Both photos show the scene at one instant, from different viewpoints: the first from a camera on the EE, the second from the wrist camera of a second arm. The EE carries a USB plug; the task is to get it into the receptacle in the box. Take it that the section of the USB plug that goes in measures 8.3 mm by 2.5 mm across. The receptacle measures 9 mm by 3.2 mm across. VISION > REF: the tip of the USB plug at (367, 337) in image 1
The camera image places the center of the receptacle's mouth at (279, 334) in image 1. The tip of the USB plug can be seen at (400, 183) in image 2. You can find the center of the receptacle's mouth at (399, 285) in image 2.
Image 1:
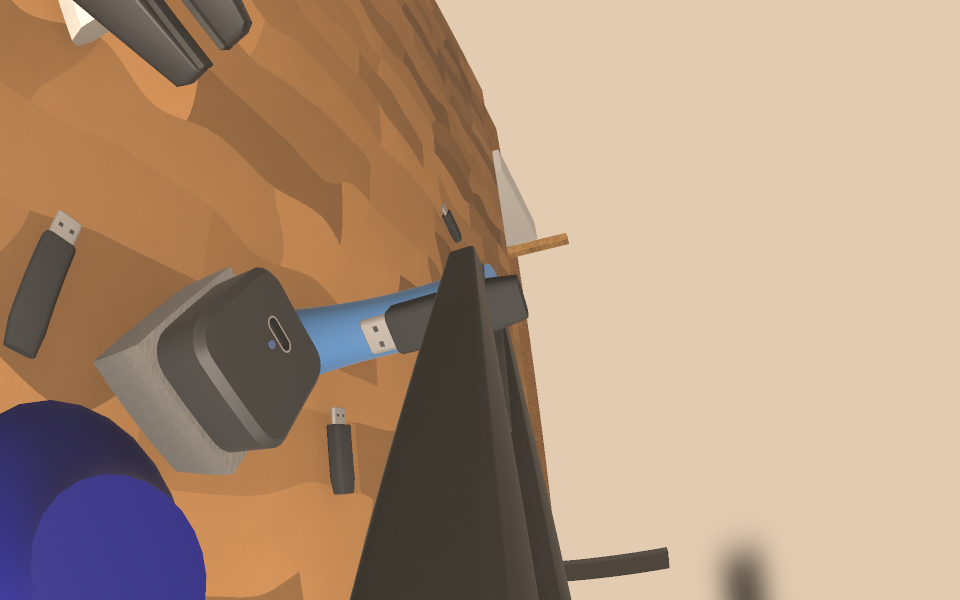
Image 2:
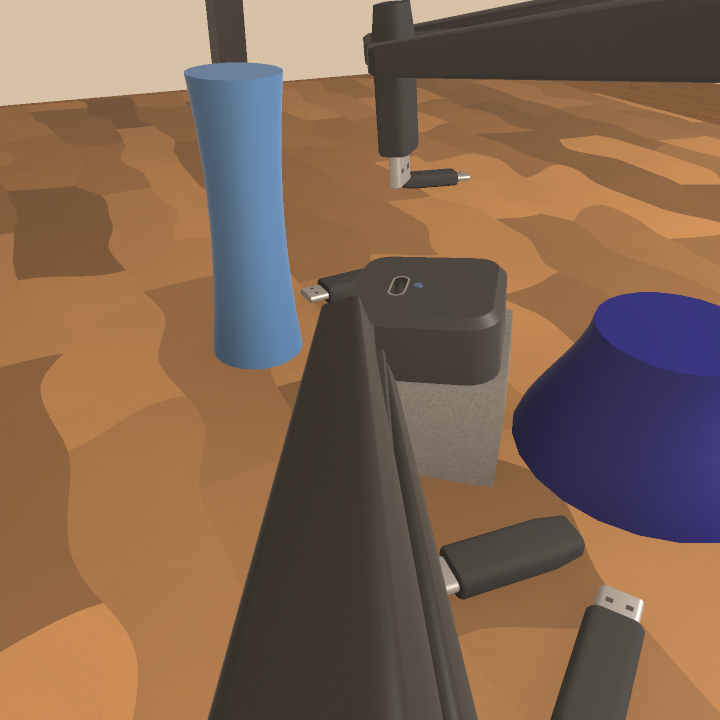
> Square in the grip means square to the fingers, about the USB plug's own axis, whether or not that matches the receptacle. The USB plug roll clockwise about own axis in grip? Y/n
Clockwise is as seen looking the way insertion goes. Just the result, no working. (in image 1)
Yes
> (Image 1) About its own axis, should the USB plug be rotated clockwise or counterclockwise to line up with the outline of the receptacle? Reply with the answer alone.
Counterclockwise
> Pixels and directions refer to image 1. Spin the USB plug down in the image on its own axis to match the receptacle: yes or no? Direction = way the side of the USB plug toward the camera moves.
Yes
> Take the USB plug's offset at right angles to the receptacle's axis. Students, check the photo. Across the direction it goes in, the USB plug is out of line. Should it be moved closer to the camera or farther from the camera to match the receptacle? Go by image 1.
Closer
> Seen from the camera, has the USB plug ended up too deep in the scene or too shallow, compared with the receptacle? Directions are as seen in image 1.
Too deep
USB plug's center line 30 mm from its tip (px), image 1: (498, 302)
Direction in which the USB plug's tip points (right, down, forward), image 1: [-0.95, 0.26, 0.20]
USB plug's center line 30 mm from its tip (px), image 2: (393, 31)
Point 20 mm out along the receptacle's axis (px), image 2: (394, 200)
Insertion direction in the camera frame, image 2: [0.08, 0.84, 0.53]
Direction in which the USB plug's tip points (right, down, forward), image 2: [0.08, 0.84, 0.53]
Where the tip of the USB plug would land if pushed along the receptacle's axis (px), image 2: (405, 273)
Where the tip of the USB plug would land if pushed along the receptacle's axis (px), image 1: (292, 357)
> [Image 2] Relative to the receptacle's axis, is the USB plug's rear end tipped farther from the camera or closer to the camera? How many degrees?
0 deg
